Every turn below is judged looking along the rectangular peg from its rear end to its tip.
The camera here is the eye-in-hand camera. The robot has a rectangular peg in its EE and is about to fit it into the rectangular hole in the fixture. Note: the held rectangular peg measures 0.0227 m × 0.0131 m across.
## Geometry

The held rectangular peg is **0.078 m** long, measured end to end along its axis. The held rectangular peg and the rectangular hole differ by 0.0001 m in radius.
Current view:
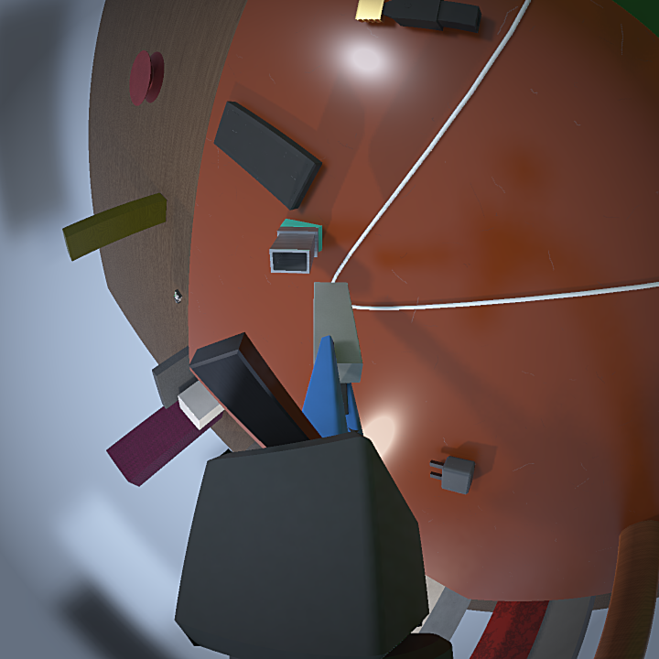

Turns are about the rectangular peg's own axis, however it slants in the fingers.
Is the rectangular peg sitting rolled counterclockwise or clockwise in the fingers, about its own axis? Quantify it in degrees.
24° clockwise

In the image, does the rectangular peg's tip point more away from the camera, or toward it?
away

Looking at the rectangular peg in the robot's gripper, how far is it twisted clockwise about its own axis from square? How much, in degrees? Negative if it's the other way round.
24
